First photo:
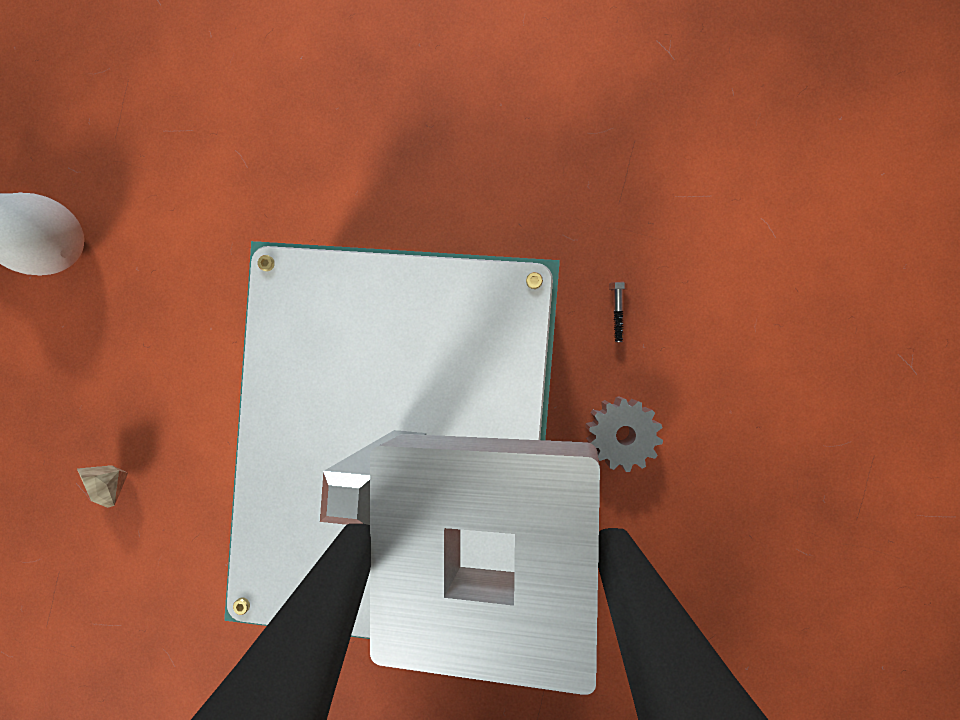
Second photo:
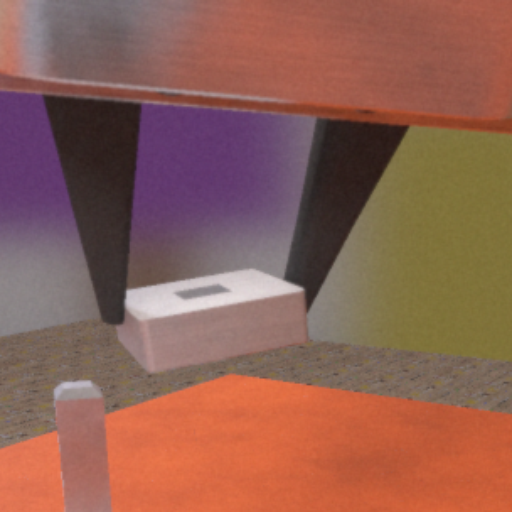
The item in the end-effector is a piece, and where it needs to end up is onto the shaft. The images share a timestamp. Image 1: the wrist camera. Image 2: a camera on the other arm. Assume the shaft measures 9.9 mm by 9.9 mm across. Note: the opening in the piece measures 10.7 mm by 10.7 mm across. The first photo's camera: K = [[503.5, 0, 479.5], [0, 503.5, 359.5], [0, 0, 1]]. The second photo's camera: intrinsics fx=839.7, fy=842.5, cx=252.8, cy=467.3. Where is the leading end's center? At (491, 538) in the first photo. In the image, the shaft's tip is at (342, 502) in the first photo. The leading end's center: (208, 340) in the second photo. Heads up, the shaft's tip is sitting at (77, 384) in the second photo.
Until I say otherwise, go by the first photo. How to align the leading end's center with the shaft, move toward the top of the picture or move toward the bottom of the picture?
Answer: Up
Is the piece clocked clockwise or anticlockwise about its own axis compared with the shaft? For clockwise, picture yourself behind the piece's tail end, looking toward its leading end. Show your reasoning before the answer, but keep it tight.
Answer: Across its leading end, its midline runs from (394, 530) to (595, 547)
Matched to the shaft, that would run from (395, 524) to (595, 554)
So it's rolled about 4° anticlockwise
=> Anticlockwise
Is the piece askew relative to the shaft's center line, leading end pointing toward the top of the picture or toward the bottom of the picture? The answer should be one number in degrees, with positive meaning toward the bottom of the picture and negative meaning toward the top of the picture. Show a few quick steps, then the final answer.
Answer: Leading end at (491, 538)
10 mm back along its center line: (479, 564)
If it were straight, that would be at (487, 562)
The difference has a component of 2.0 px toward the bottom of the picture
At about 6.66 px/mm, that's 2.0 / 6.66 = 0.3 mm
Its tail end leans asin(0.3 / 10) = 2° that way, so its leading end points toward the top of the picture
=> -2
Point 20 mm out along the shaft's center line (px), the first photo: (295, 540)
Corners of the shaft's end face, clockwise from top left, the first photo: (328, 484), (359, 488), (356, 519), (326, 515)
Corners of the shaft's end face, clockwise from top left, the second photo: (62, 382), (90, 380), (92, 386), (63, 388)
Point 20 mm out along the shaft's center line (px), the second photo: (69, 289)
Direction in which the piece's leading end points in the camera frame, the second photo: [0.11, 0.92, 0.39]
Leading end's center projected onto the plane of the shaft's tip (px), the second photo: (209, 375)
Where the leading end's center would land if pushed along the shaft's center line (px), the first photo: (493, 523)
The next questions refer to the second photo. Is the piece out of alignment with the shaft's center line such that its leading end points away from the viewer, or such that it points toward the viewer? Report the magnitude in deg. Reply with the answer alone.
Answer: Away, 3°
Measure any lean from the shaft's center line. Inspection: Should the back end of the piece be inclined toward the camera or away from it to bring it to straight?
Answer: The back end should be inclined 3° away from the camera.
